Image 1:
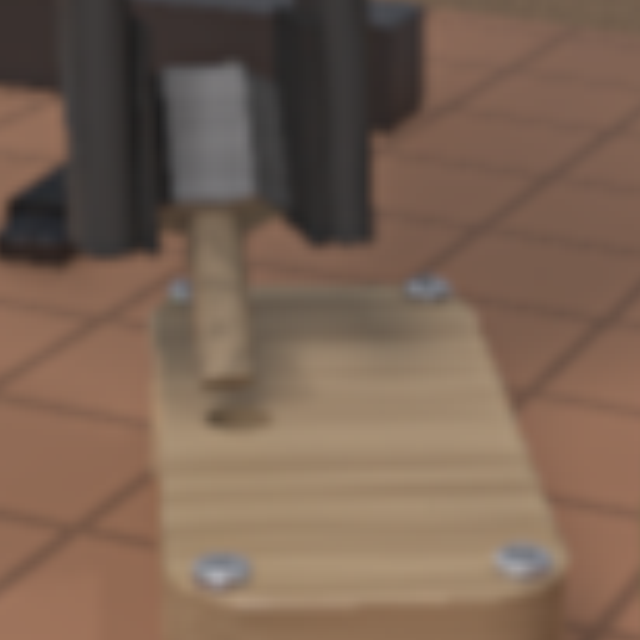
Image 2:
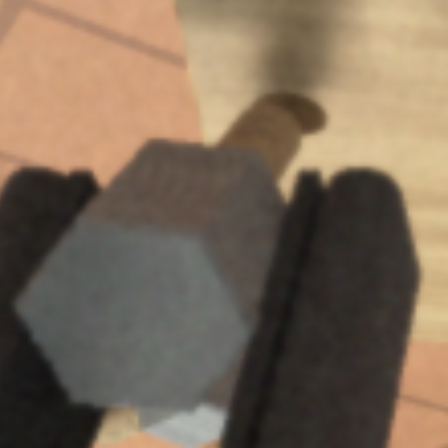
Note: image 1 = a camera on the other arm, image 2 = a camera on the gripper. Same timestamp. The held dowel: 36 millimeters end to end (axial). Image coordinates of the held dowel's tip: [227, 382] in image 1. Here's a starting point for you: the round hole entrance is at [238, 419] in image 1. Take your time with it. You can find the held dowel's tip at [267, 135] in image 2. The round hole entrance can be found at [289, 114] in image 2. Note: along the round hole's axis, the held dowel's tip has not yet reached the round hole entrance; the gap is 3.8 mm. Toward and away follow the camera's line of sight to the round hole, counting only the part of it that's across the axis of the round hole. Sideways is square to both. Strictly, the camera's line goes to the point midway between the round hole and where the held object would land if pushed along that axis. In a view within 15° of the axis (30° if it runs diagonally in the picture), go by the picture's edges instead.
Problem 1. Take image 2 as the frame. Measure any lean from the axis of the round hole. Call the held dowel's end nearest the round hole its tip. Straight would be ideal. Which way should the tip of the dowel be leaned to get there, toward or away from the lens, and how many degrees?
Toward the lens, 32.2°
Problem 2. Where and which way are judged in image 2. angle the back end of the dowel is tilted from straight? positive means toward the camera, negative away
+32.2°
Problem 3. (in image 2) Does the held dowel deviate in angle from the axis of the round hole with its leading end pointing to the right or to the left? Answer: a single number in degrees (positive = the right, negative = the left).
9.4
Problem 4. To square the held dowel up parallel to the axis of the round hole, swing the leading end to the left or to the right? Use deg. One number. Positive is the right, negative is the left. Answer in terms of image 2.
-9.4
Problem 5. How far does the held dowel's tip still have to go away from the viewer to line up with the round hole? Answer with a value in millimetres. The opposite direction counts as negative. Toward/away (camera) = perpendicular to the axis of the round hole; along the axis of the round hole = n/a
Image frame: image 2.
1.5
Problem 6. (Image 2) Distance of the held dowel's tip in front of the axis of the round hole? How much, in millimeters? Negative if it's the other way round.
1.5
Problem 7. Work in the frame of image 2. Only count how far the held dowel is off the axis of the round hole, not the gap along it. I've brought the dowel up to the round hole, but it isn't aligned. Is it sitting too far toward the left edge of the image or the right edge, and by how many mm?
The left edge, 1.5 mm
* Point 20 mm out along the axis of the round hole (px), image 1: [237, 254]
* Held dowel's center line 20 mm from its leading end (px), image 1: [213, 215]
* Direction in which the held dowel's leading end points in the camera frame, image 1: [0.11, 0.98, -0.15]
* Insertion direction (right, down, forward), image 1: [-0.06, 0.91, 0.40]
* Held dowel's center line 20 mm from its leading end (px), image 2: [201, 227]
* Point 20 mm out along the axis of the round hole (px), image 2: [244, 295]
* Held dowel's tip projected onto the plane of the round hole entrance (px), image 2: [275, 103]
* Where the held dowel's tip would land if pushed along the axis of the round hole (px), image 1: [227, 413]
